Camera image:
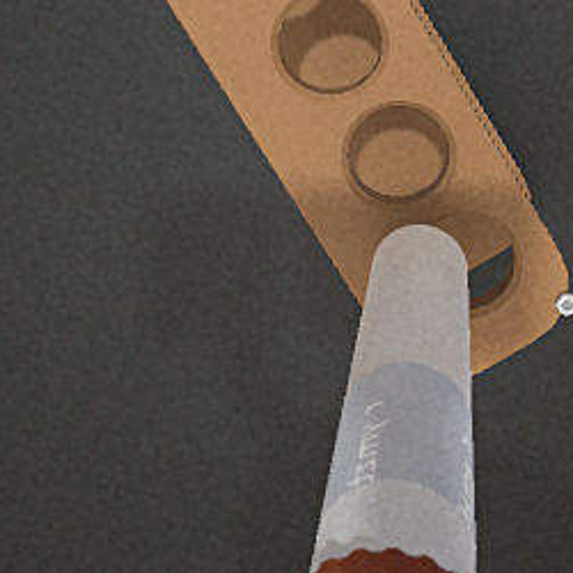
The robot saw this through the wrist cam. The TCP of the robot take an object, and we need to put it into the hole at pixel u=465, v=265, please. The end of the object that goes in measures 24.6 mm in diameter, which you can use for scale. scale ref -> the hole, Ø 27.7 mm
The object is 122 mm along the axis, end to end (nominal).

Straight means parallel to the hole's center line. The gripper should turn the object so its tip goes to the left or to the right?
So the tip goes to the left.
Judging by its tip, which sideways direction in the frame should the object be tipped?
Left
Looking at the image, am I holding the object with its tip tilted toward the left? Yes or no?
No
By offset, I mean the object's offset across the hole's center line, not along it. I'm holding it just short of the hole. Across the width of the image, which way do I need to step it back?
To the right.
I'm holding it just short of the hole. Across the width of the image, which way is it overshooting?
To the left.
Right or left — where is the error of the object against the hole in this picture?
Left
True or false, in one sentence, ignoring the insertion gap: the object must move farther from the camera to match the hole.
True, it must move farther from the camera.
